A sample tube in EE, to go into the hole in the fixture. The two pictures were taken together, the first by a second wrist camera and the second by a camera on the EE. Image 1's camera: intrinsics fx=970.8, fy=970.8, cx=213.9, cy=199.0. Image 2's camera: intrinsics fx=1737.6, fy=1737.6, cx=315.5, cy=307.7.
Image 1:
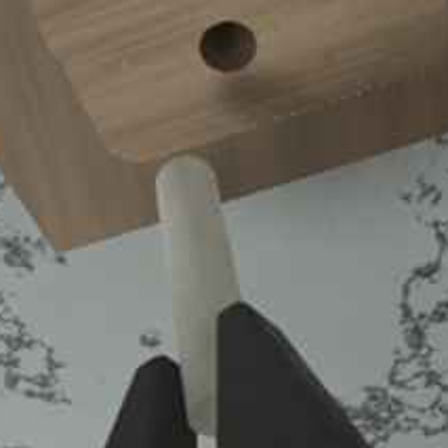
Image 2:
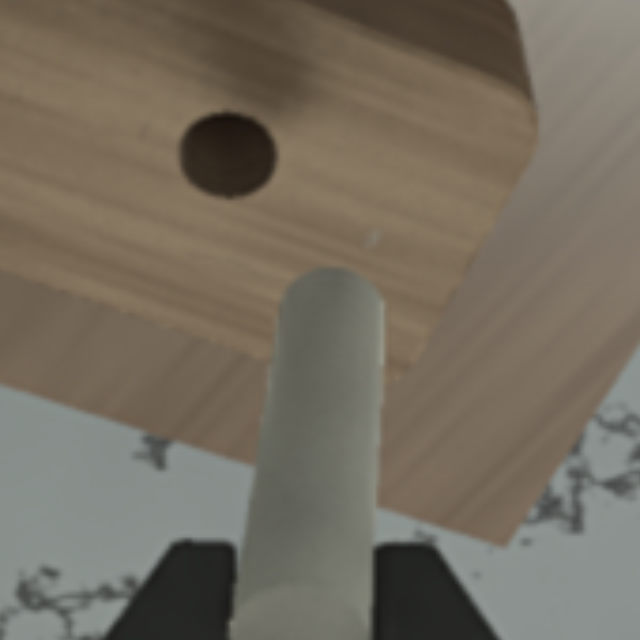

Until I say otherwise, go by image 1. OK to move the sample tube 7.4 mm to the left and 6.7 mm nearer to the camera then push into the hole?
Not yet. That move goes the wrong way. Swing the sample tube's rear end 6° to the left and 2° nearer to the camera, pivoting on its tip. Move the sample tube 7.4 mm to the right and 6.7 mm nearer to the camera. Then slide it straight in.
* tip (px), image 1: (185, 177)
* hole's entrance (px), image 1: (228, 47)
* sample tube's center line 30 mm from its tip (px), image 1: (211, 331)
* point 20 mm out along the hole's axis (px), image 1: (233, 117)
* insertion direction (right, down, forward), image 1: [-0.03, -0.64, 0.77]
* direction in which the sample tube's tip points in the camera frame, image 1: [-0.13, -0.66, 0.74]
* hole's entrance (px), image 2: (227, 156)
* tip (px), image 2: (332, 308)
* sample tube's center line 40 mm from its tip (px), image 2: (301, 614)
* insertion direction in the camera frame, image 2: [0.01, -0.58, 0.82]
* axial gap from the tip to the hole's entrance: 25.3 mm
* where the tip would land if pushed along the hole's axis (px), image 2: (331, 157)
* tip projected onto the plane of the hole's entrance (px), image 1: (184, 83)
